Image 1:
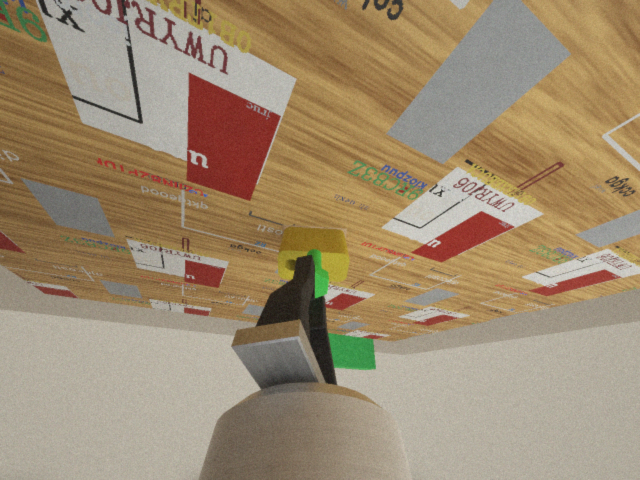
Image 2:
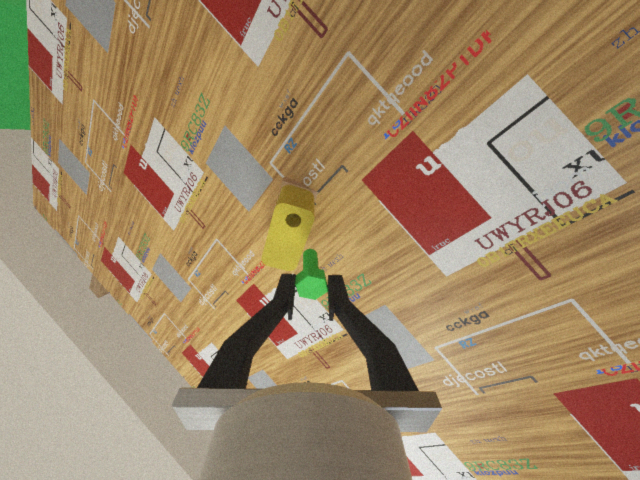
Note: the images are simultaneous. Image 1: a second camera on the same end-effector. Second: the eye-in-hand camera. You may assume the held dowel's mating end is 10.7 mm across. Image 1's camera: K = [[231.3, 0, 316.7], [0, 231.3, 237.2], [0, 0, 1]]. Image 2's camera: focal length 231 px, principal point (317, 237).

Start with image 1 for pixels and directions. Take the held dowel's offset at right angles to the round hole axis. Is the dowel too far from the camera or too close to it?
Too close to the camera, by 19.1 mm.
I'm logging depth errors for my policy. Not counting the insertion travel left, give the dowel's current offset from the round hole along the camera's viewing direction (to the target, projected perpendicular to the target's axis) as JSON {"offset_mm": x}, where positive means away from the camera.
{"offset_mm": -19.1}
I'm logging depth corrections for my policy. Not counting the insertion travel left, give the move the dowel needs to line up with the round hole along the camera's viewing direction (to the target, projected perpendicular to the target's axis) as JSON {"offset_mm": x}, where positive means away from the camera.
{"offset_mm": 19.1}
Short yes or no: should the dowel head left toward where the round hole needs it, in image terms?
Yes
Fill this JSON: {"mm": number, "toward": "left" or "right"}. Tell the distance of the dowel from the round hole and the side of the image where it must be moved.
{"mm": 16.6, "toward": "left"}
